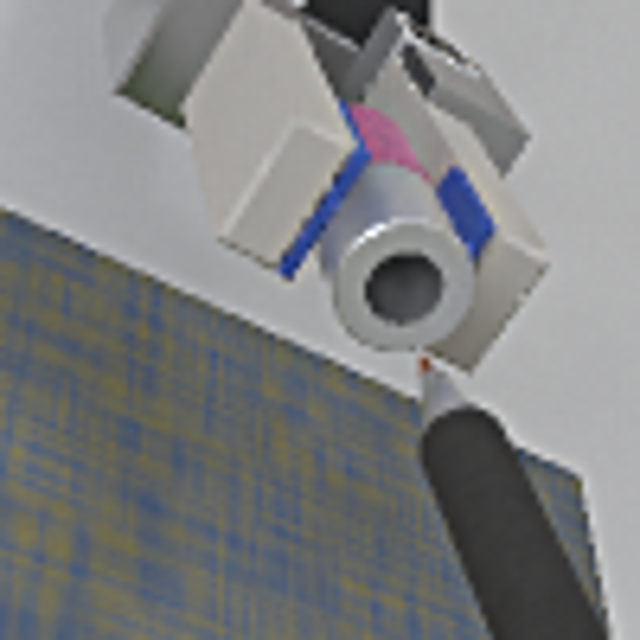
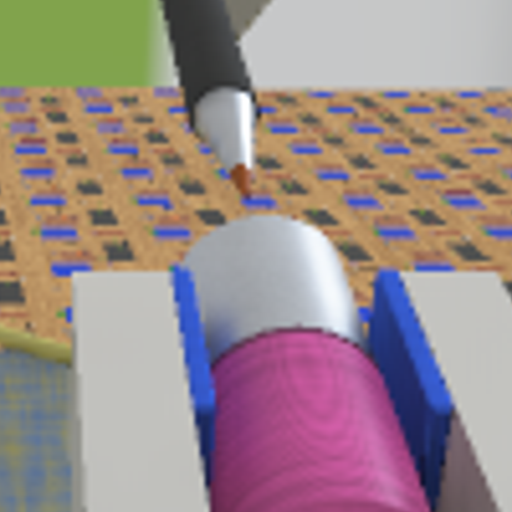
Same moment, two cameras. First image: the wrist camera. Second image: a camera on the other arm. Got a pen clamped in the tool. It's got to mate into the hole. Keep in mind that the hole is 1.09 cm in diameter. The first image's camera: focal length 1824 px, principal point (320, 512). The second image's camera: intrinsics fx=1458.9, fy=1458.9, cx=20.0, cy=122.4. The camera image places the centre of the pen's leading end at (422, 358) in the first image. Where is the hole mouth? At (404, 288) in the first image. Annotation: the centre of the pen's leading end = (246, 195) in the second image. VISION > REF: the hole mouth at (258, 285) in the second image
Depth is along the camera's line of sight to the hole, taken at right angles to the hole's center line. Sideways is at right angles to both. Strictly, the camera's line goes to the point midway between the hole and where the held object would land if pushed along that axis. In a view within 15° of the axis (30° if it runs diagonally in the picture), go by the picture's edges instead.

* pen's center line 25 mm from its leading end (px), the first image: (466, 456)
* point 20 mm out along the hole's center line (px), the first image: (433, 353)
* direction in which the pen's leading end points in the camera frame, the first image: [-0.15, -0.51, 0.84]
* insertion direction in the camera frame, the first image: [-0.15, -0.51, 0.84]
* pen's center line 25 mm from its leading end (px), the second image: (222, 108)
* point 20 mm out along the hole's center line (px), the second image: (235, 199)
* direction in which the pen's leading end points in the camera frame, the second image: [0.01, 0.46, -0.89]
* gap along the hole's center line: 22.0 mm
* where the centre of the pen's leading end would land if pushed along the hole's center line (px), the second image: (272, 290)
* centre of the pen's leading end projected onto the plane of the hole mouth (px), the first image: (391, 287)
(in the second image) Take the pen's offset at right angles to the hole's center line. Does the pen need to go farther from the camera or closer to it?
Closer to the camera, by 1.1 mm.
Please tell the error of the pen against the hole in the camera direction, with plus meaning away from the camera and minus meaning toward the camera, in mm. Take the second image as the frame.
+1.1 mm
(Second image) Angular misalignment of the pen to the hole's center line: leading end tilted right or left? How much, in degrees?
0.2 degrees right
